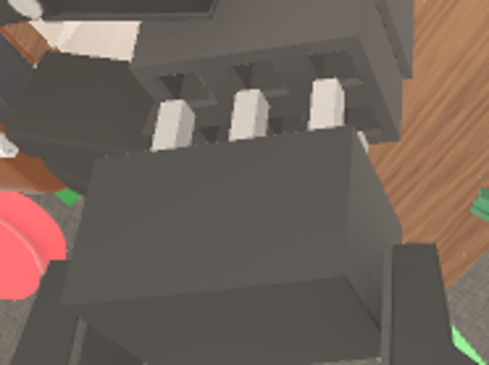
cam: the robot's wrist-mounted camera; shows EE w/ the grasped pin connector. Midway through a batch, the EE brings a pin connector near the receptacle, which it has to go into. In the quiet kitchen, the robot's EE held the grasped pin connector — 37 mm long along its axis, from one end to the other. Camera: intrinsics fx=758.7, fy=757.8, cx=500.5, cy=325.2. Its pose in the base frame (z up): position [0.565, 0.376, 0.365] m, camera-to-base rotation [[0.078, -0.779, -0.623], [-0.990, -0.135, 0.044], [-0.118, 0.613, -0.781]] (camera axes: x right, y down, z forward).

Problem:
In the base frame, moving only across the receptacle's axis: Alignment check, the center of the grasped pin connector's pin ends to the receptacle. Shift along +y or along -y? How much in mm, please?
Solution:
-y, 0.1 mm
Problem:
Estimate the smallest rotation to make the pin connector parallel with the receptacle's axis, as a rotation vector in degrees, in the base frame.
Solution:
[0, 0, 0]
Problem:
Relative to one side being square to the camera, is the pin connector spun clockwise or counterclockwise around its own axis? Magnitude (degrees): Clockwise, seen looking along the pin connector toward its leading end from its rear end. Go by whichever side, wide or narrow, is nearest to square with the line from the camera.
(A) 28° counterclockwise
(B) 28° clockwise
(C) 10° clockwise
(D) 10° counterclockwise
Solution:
A
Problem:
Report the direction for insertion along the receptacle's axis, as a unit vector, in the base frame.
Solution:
[0.42, 0.18, -0.89]
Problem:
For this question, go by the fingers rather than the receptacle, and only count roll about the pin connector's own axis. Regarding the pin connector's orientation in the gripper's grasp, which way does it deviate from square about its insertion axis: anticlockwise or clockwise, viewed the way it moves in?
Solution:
Anticlockwise
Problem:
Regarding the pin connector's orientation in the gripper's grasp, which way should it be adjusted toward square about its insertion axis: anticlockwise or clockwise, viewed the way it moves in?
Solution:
Clockwise
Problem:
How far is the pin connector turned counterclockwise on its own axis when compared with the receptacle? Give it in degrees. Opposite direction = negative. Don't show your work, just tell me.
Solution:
0
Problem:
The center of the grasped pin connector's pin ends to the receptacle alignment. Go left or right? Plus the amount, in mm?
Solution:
Right, 0.4 mm
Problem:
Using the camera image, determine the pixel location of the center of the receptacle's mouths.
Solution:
x=274, y=107
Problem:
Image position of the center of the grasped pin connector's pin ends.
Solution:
x=269, y=124
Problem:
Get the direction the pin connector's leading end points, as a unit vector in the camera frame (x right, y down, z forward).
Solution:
[-0.04, -0.90, 0.44]
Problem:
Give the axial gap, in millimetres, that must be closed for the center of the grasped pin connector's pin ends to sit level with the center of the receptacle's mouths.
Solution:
4.5 mm
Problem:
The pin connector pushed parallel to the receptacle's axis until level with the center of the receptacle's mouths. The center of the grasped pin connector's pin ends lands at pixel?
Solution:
x=272, y=103
